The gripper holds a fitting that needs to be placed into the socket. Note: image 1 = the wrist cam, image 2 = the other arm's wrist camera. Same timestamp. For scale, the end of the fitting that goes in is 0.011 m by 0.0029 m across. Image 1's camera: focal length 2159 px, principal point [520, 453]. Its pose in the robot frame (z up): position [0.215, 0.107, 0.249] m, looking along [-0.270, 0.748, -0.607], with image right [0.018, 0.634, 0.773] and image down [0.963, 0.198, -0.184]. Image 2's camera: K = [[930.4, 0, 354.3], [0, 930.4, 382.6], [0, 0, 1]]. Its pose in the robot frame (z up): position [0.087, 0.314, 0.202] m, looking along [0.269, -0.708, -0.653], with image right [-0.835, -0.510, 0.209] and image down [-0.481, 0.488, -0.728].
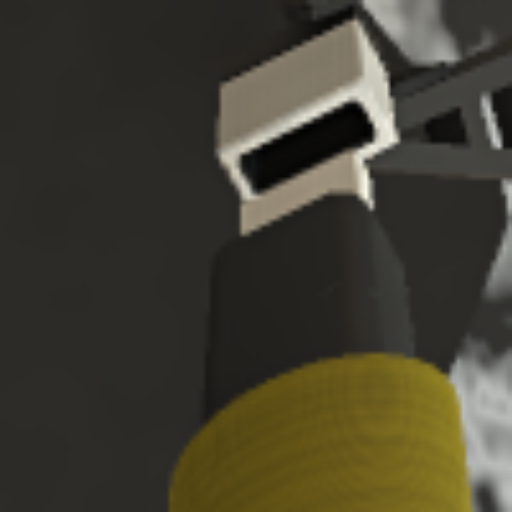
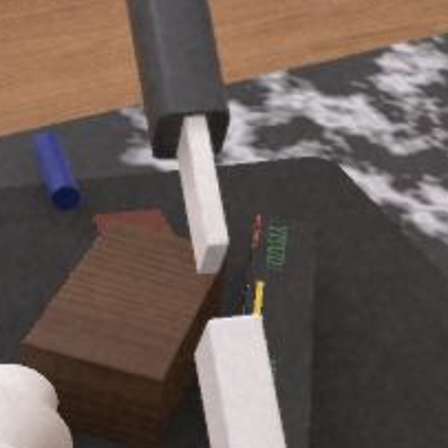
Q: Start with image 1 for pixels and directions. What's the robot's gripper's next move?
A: It's lined up and straight, so slide it straight in.
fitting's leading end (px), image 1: [305, 189]
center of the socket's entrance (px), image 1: [307, 148]
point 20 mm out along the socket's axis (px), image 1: [310, 230]
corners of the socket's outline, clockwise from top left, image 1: [239, 159], [356, 101], [375, 136], [258, 193]
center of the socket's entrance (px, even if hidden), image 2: [225, 333]
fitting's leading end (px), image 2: [213, 259]
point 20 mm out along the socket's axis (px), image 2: [200, 193]
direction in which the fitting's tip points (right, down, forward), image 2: [0.20, 0.96, -0.20]
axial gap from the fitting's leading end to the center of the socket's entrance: 10.6 mm
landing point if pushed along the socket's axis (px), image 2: [226, 334]
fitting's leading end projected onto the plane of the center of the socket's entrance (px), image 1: [303, 147]
